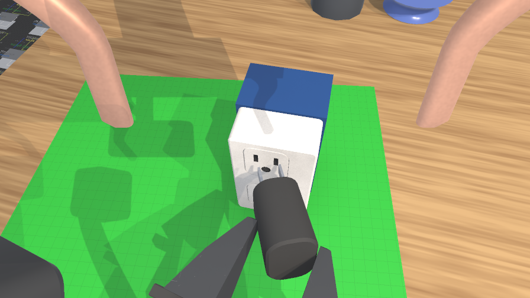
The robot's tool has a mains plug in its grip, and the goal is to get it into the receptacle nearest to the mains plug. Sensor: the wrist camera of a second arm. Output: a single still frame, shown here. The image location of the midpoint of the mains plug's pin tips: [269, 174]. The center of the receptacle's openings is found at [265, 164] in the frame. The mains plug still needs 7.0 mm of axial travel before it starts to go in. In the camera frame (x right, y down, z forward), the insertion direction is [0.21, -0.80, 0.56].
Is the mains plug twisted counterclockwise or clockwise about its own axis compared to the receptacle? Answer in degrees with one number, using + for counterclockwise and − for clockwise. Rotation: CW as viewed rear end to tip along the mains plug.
+1

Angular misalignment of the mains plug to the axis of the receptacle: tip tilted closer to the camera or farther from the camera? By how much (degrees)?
Farther, 17 degrees

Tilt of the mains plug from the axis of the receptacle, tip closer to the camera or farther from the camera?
Farther

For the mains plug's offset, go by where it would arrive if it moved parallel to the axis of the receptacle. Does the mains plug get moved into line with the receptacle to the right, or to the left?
left

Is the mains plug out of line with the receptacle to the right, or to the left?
right

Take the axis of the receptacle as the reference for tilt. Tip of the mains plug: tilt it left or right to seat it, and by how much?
Right by 21°

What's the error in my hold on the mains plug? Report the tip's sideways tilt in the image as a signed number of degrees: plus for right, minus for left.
-21°
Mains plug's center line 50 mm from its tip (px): [287, 244]
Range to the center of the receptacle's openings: 21.3 cm
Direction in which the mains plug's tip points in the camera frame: [-0.18, -0.66, 0.73]
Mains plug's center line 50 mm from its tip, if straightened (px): [249, 253]
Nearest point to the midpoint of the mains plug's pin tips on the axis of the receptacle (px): [263, 173]
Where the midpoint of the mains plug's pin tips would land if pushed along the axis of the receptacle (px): [271, 165]
